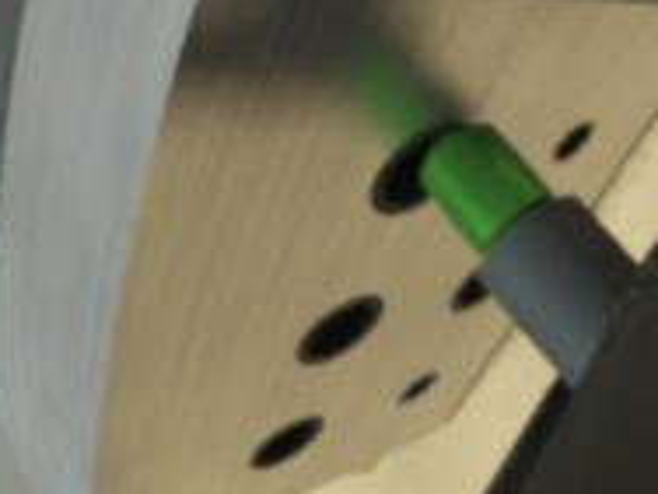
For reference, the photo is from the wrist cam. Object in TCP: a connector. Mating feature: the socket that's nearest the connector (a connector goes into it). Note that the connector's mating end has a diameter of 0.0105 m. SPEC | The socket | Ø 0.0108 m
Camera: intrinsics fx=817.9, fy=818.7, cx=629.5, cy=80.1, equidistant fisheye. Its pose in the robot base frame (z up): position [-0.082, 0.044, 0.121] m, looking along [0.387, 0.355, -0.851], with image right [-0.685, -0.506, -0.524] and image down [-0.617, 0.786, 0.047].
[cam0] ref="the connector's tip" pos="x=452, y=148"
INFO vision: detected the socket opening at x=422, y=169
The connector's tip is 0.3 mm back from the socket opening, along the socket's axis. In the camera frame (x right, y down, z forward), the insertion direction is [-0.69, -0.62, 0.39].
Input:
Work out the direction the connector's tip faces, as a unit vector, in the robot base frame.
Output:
[1.00, -0.04, 0.00]
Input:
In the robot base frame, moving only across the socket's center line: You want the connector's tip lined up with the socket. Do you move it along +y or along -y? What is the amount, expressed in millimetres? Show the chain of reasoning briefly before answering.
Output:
Move right ≈ -4.0 mm, along [0.00, -0.79, -0.61]
Move farther from the camera ≈ -0.3 mm, along [0.00, 0.61, -0.79]
y: -4.0 × -0.79 + -0.3 × 0.61 = 3.0 mm
Final answer: 3.0 mm +y
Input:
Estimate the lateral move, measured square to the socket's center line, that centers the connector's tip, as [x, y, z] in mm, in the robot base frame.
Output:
[0.0, 3.0, 2.7]
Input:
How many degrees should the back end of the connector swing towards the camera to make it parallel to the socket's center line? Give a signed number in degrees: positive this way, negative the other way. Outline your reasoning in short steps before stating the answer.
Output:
If it were straight, the connector would be seen about 62° from end-on
It's seen about 63° from end-on
Its back end leans 63 - 62 = 1° farther from the camera, so its tip points closer to the camera
Final answer: 1
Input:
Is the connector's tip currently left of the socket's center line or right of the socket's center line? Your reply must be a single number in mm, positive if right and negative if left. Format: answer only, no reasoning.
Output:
4.0
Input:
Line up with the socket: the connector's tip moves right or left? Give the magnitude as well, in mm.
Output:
4.0 mm left
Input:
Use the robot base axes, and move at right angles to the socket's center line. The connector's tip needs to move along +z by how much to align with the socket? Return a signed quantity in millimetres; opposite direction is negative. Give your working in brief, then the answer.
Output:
Move right ≈ -4.0 mm, along [0.00, -0.79, -0.61]
Move farther from the camera ≈ -0.3 mm, along [0.00, 0.61, -0.79]
z: -4.0 × -0.61 + -0.3 × -0.79 = 2.7 mm
Final answer: 2.7
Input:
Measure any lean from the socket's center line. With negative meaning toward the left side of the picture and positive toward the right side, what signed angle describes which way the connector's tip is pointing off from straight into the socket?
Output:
+2°
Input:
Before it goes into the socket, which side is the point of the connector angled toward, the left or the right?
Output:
It's angled toward the right.
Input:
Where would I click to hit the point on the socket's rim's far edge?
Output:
x=438, y=185
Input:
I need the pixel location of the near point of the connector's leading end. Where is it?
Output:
x=442, y=136
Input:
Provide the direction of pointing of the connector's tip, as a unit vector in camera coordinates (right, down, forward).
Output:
[-0.66, -0.65, 0.37]
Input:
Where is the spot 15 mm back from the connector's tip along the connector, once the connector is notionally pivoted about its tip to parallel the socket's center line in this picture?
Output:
x=539, y=243
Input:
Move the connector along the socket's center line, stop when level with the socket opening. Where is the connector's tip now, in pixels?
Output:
x=450, y=146
